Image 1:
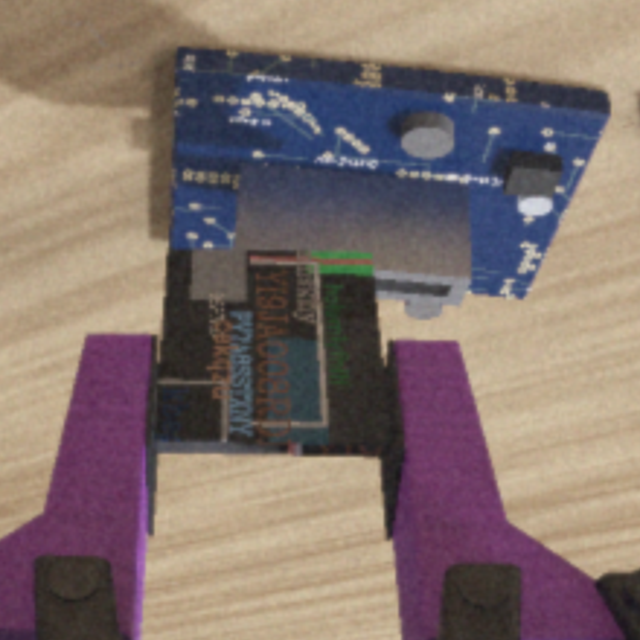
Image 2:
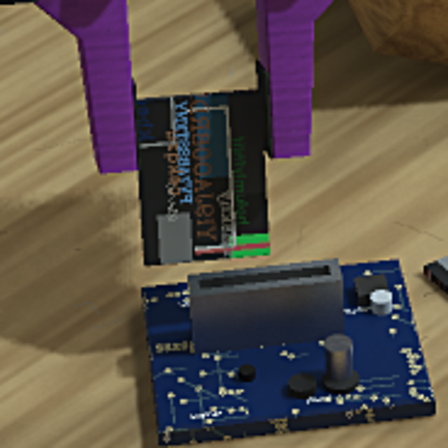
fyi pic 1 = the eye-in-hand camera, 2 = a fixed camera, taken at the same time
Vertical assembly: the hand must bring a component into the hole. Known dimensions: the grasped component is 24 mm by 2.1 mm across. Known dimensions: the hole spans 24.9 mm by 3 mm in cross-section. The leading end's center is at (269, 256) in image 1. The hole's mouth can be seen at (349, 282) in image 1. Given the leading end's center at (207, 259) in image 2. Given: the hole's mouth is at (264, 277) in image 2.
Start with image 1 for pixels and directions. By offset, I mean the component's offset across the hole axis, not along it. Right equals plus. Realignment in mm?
9.8 mm

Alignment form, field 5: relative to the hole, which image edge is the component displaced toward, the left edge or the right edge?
Left edge

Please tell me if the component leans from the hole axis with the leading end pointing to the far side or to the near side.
far side

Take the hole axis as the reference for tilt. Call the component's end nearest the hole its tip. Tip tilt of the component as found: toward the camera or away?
As found, the tip is tilted 21° away from the camera.

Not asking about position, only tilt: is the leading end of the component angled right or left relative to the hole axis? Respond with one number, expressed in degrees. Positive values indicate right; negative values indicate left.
-3

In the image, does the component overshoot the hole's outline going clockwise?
No.

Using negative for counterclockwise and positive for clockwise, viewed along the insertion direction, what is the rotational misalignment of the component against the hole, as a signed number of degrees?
-3°

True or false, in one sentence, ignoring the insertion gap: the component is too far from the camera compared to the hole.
False, it is not too far from the camera.

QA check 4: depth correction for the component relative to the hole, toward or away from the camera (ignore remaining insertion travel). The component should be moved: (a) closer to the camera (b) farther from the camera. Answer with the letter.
b
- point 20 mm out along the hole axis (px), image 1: (345, 431)
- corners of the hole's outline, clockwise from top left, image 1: (249, 267), (452, 285), (447, 297), (247, 279)
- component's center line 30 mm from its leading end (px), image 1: (272, 435)
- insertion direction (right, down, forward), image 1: [0.07, -0.91, 0.40]
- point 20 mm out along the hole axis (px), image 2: (259, 190)
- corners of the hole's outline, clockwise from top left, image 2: (198, 279), (329, 265), (331, 274), (199, 289)
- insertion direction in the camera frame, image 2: [0.03, 0.86, 0.51]
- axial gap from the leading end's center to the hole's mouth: 1.0 mm
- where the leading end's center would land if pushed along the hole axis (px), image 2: (207, 264)
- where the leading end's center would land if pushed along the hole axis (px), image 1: (269, 248)
